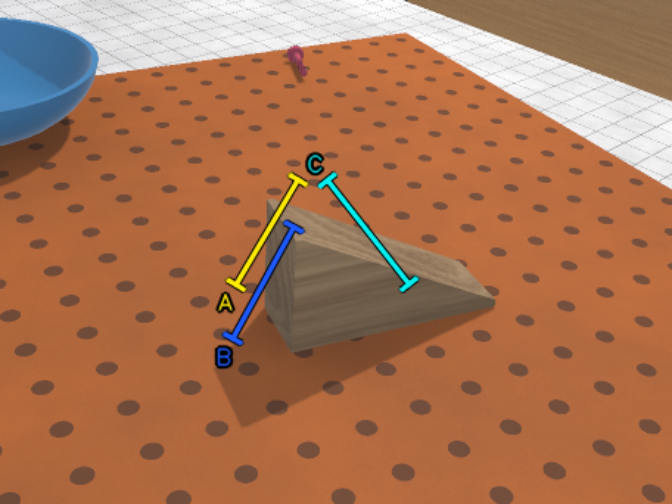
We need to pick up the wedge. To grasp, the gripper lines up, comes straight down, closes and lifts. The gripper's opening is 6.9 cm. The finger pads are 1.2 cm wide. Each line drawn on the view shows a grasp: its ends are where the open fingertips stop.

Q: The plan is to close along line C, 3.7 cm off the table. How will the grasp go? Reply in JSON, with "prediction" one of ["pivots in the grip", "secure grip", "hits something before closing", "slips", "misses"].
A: {"prediction": "misses"}
